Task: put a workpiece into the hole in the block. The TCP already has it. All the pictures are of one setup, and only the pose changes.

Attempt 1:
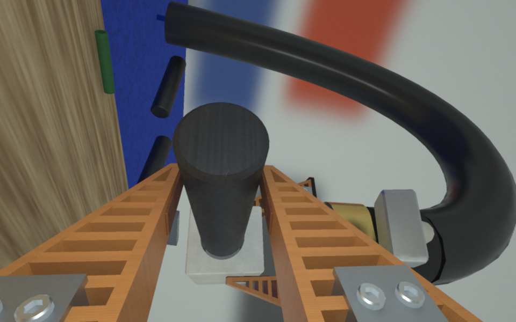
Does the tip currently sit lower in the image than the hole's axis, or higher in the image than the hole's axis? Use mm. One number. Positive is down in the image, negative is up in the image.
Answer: 0.0
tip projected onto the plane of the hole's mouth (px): (222, 236)
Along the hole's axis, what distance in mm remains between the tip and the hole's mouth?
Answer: Hard to tell when looking along the axis: about 0 to 15 mm. A side view would help.

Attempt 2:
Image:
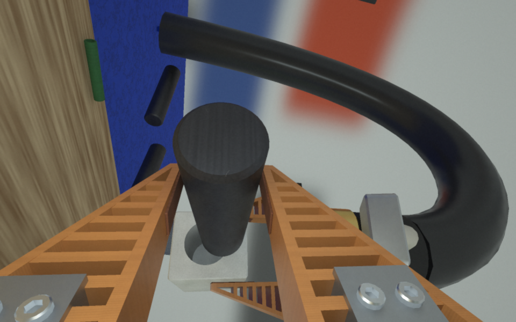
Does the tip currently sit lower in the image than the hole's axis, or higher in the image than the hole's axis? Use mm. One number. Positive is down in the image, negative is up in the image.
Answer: -3.4
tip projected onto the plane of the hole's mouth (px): (222, 238)
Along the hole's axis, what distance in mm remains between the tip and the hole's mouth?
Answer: Hard to tell when looking along the axis: about 0 to 18 mm. A side view would help.

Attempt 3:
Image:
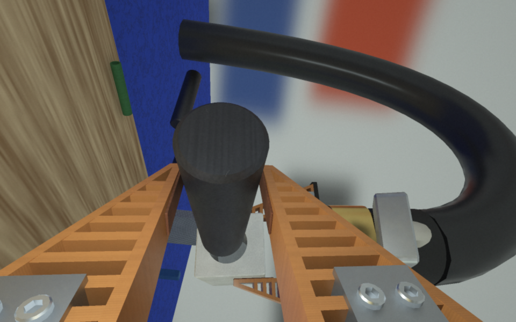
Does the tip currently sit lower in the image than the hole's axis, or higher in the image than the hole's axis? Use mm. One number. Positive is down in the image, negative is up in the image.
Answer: 0.4
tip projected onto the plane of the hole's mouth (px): (226, 243)
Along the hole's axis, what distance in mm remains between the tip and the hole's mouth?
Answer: Hard to tell when looking along the axis: about 13 to 39 mm. A side view would help.

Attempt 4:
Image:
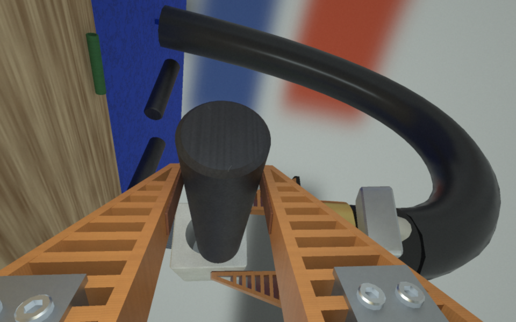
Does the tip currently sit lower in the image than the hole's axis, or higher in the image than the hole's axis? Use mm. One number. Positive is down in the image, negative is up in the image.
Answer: 9.6
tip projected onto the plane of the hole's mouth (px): (219, 245)
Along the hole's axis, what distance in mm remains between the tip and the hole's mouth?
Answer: Hard to tell when looking along the axis: about 0 to 22 mm. A side view would help.
